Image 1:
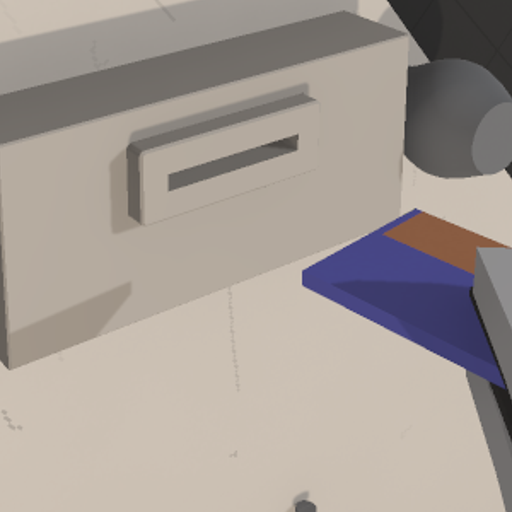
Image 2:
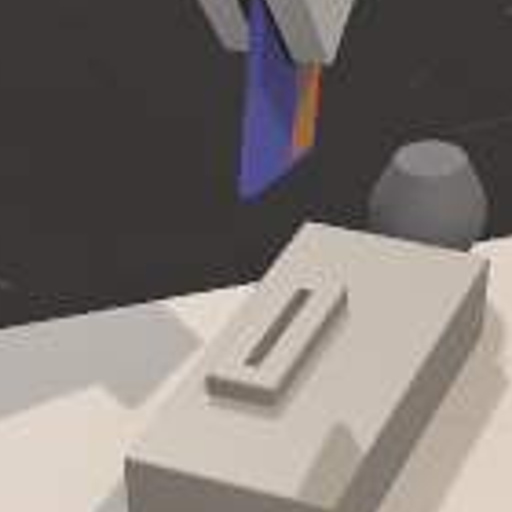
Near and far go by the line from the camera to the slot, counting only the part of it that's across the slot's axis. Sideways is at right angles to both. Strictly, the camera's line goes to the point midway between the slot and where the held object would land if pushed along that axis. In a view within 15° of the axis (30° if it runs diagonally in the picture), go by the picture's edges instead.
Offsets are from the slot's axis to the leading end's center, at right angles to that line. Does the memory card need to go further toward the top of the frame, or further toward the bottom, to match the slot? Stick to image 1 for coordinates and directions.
Further toward the top
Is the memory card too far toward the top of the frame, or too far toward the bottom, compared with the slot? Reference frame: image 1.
Too far toward the bottom
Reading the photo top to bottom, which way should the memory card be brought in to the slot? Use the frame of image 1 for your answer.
Toward the top
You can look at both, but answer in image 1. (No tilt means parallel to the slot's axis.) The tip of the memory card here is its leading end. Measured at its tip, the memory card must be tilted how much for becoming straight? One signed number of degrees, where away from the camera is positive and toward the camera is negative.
+8°
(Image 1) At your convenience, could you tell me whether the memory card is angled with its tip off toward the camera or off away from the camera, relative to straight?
Toward
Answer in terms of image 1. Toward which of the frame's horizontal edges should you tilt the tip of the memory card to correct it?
Toward the top edge
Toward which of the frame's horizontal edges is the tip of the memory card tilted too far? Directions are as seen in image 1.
Toward the bottom edge
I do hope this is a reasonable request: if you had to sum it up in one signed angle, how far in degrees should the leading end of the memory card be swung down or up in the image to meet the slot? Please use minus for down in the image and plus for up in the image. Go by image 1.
+6°
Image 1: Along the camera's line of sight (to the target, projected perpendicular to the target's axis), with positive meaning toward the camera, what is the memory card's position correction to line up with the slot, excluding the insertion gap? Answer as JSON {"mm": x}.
{"mm": -1}
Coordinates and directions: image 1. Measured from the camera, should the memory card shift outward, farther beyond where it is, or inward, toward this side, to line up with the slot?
Outward
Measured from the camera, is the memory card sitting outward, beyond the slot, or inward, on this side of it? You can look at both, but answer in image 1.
Inward
